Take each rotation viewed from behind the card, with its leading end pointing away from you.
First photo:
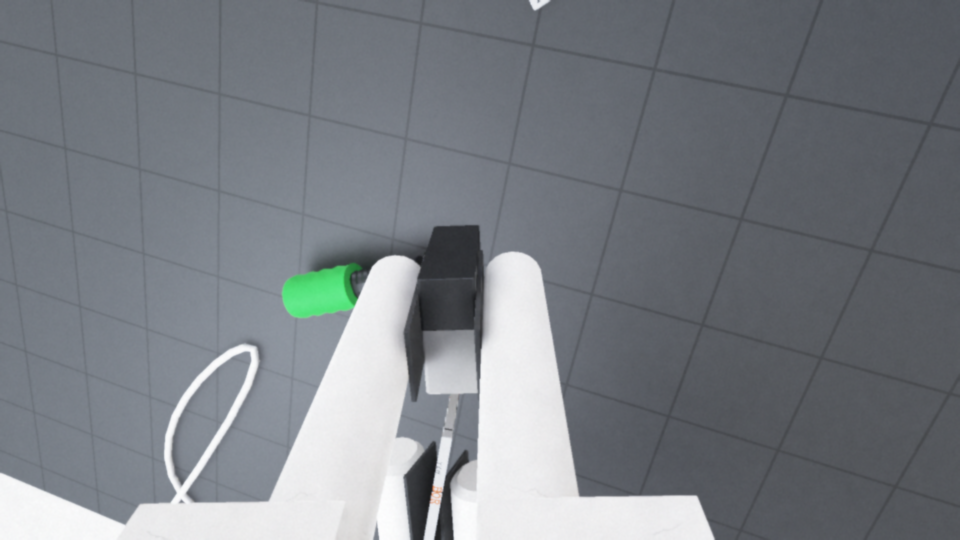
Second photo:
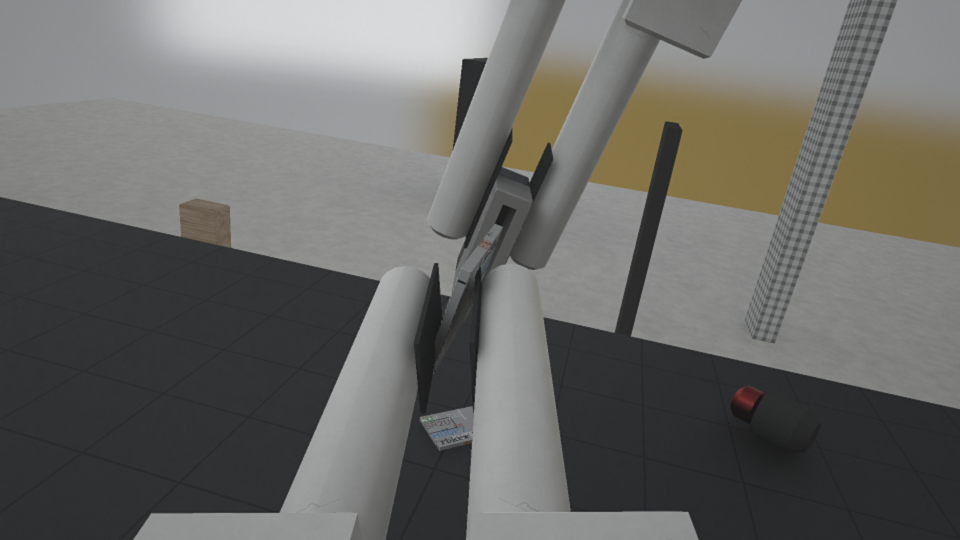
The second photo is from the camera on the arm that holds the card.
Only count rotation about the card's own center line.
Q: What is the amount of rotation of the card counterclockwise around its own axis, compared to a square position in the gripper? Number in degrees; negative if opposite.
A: -22
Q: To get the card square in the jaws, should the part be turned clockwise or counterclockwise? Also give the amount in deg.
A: 22 degrees counterclockwise
